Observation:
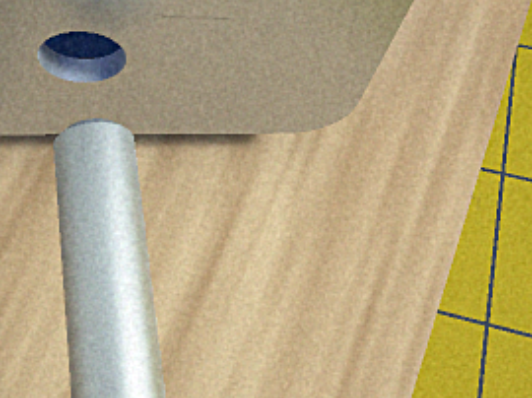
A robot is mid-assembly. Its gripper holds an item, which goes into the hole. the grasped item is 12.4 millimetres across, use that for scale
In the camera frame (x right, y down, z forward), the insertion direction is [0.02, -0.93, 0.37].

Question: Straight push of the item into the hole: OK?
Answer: Not yet. Swing the item's back end 7° to the left, pivoting on its tip. Shift the item 0.22 cm to the left and 0.22 cm toward the viewer. Then slide it straight in.
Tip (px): [93, 133]
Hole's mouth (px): [82, 58]
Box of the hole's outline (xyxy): [37, 31, 126, 82]
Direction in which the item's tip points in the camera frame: [-0.10, -0.92, 0.39]
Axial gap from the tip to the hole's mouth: 1.21 cm
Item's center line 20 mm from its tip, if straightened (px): [88, 258]
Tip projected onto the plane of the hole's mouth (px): [95, 66]
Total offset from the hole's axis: 0.31 cm
